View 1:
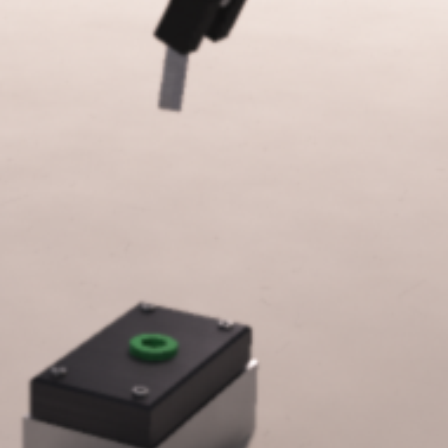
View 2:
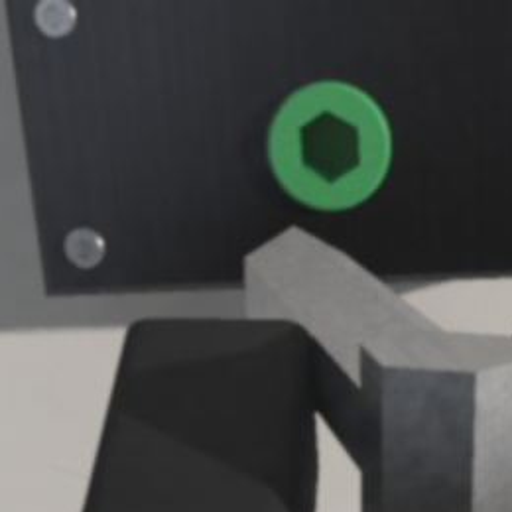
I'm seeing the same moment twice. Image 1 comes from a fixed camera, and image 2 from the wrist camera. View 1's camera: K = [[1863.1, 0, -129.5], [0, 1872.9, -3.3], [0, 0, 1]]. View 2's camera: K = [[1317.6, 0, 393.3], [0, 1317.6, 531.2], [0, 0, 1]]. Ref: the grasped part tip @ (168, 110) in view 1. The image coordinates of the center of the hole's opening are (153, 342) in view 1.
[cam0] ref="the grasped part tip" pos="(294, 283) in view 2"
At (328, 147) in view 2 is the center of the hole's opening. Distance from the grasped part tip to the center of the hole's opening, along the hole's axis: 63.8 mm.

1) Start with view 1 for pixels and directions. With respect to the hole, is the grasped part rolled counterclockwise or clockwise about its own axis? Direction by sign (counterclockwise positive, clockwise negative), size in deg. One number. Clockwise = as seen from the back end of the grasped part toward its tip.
-3
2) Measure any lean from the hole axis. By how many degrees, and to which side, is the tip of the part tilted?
7° to the left
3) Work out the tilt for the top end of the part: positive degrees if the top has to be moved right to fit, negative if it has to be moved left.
-7°
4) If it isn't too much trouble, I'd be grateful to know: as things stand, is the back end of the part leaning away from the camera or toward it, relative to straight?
Away
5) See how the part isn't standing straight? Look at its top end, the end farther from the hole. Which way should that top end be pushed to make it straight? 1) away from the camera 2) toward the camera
2
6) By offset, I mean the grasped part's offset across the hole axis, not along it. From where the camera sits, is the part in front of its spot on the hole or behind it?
behind
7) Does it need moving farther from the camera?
No.
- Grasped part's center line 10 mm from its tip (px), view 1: (174, 72)
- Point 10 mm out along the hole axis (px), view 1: (154, 307)
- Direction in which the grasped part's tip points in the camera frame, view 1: [-0.15, 0.99, 0.00]
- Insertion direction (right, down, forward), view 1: [0.01, 0.98, 0.21]
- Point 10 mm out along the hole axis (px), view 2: (321, 157)
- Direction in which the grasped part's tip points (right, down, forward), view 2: [-0.25, -0.35, 0.90]
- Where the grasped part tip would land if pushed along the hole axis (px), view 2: (345, 168)
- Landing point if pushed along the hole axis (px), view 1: (163, 342)
